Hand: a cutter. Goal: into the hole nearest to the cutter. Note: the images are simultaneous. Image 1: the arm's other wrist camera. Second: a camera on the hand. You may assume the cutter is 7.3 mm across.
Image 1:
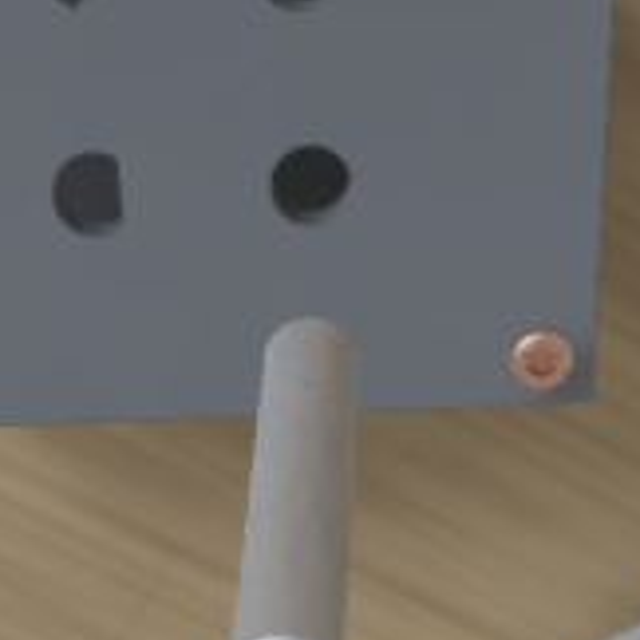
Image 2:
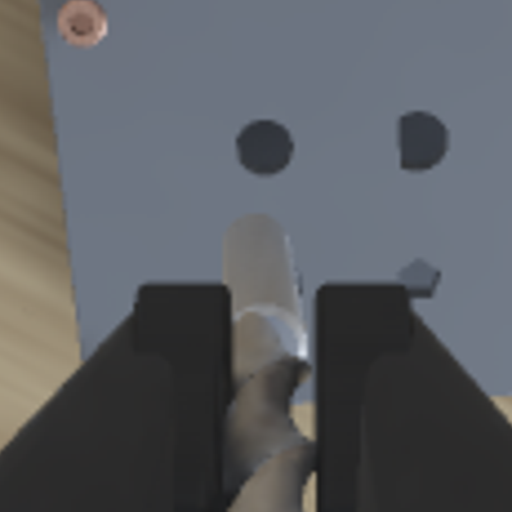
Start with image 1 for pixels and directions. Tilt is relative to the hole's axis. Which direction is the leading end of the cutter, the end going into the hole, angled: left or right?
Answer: right
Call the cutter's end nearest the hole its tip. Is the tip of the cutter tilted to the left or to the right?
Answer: The tip is tilted to the right.
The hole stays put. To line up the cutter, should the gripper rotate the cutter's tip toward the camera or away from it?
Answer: Rotate the tip 8° away from the camera.
